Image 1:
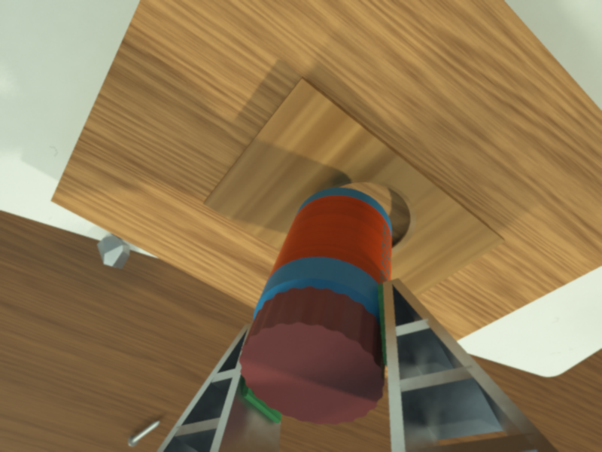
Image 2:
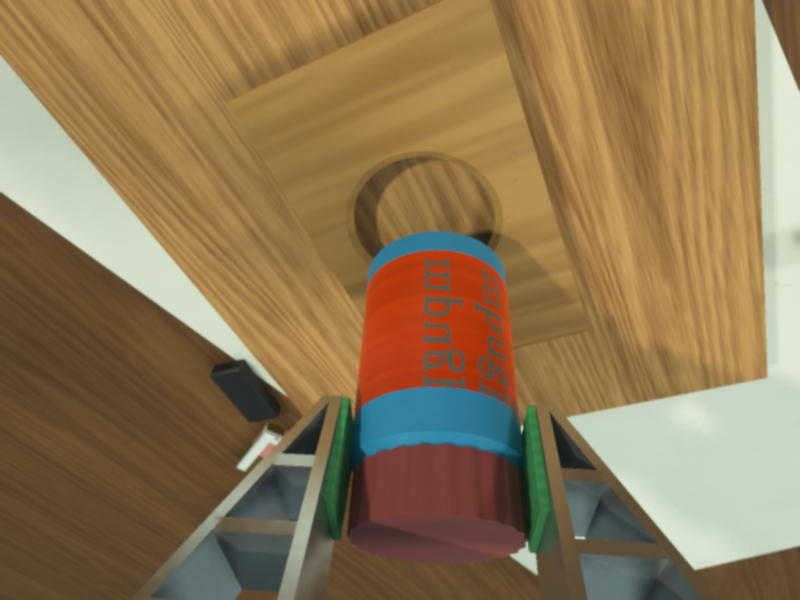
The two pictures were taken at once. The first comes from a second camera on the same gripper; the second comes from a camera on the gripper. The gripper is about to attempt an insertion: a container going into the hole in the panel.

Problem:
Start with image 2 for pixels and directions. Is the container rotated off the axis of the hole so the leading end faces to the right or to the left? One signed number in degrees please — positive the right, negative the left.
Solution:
-2

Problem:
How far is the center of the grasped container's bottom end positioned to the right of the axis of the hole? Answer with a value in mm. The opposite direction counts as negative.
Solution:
4.1

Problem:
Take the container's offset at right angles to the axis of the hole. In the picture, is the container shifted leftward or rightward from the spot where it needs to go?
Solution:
It's shifted rightward.

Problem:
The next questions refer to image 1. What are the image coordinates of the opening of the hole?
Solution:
(361, 224)

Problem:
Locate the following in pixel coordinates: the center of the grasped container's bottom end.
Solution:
(342, 229)

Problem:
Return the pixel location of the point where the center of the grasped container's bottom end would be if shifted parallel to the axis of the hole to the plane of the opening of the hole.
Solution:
(342, 211)

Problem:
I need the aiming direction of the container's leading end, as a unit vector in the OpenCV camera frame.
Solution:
[0.20, -0.50, 0.84]

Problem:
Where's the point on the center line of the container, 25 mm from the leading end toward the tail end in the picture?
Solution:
(333, 269)

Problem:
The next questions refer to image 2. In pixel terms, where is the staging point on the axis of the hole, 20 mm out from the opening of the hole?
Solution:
(419, 269)

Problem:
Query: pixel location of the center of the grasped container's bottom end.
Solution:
(436, 274)

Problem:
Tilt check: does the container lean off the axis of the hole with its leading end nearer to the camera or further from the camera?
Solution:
Nearer

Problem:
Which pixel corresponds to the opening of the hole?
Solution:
(423, 224)

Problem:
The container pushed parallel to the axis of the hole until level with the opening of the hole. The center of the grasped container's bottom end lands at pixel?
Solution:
(436, 252)

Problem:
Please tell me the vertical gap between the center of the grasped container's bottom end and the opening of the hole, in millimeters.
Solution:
10.3 mm

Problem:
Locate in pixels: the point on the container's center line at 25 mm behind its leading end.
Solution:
(436, 354)

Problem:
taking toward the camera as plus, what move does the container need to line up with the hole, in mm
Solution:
+8.7 mm

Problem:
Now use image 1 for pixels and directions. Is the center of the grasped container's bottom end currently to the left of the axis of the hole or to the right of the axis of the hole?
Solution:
Left
